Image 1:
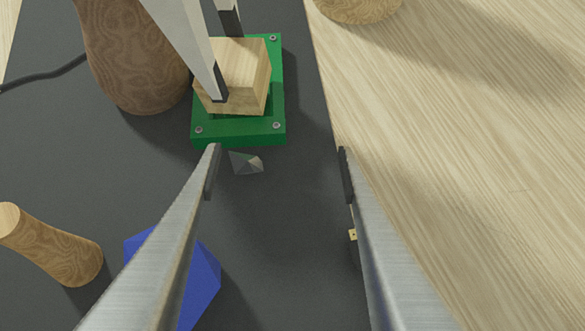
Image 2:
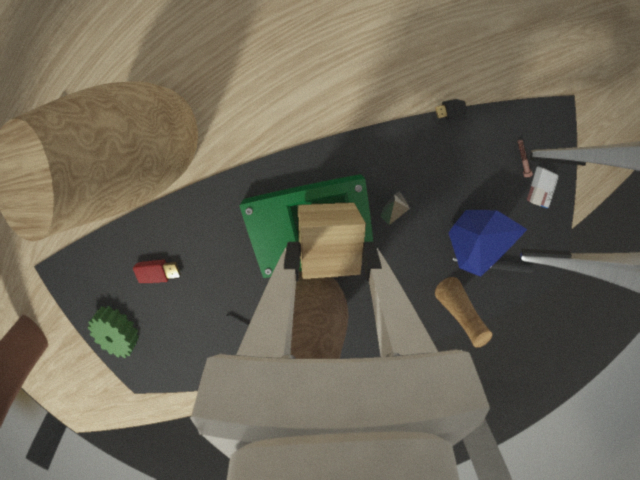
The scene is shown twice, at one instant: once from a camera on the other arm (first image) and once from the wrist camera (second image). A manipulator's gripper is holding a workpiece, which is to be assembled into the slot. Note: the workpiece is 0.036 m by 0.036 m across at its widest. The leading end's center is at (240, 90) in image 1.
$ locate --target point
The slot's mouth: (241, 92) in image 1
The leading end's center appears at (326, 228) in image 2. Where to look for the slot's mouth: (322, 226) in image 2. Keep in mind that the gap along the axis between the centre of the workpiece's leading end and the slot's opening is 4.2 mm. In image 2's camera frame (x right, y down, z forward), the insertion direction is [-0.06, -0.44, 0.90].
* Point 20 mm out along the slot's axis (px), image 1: (236, 71)
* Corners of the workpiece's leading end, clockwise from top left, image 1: (219, 67), (271, 69), (263, 115), (208, 113)
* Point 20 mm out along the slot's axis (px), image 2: (324, 239)
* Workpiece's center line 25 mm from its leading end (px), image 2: (331, 248)
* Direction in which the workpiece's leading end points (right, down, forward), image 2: [-0.12, -0.51, 0.85]
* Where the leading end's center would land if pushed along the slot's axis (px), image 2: (325, 226)
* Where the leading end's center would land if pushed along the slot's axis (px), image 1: (241, 94)

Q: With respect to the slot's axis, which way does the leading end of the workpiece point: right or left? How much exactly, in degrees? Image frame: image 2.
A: Left, 2°

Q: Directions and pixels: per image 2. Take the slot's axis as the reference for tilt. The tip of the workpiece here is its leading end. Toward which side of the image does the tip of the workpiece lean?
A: Left

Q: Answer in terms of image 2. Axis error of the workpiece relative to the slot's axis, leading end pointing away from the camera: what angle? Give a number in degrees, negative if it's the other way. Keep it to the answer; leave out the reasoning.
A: -6

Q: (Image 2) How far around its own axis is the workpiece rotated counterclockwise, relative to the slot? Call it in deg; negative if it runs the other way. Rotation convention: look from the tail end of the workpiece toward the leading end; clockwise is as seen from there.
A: -11

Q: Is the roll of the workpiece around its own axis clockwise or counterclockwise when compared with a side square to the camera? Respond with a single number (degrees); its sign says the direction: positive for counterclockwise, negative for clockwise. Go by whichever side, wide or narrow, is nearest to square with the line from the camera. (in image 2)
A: -15
